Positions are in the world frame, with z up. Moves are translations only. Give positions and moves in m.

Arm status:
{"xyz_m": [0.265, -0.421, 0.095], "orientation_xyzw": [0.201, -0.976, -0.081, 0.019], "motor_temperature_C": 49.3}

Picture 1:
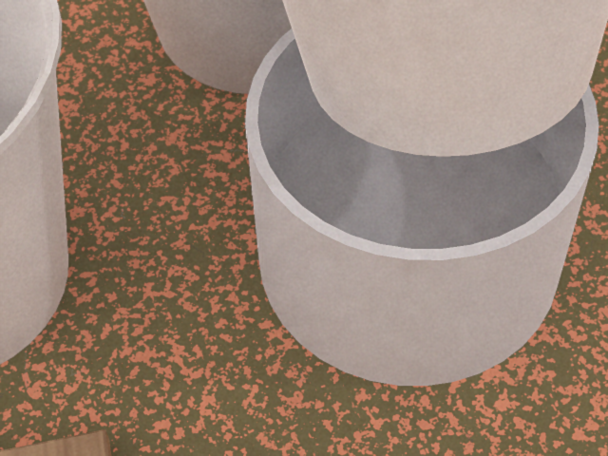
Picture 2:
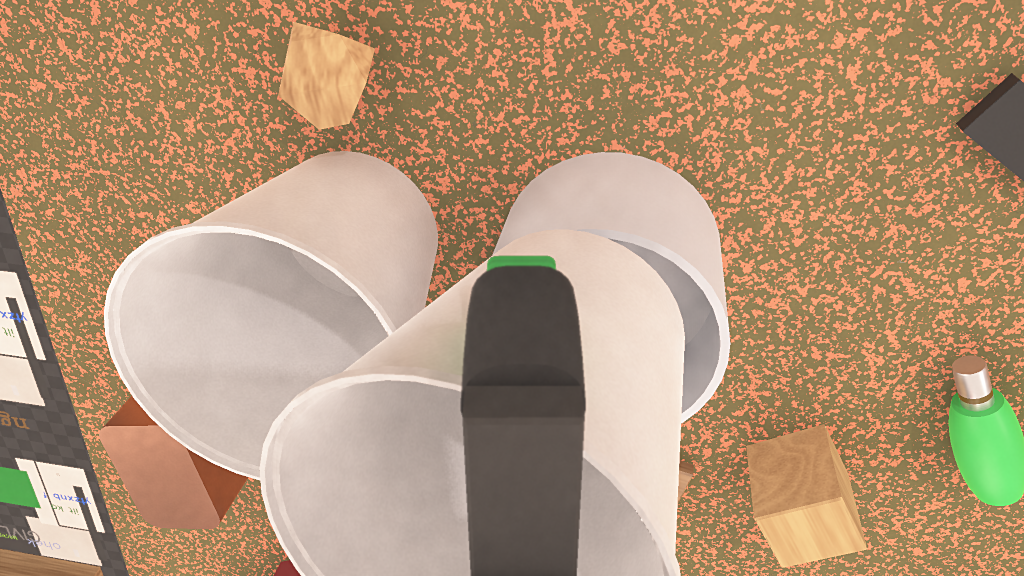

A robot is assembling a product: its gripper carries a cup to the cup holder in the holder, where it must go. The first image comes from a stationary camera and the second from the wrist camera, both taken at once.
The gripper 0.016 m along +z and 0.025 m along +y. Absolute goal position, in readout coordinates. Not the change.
[0.265, -0.396, 0.111]
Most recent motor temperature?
49.3 C
